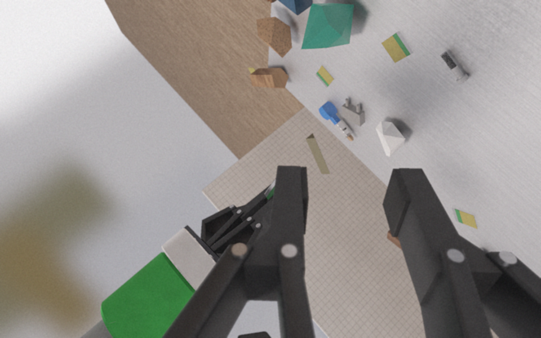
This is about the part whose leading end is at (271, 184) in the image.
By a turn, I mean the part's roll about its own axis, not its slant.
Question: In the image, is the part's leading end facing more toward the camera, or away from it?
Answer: Toward
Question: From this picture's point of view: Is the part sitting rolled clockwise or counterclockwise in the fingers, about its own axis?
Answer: Counterclockwise
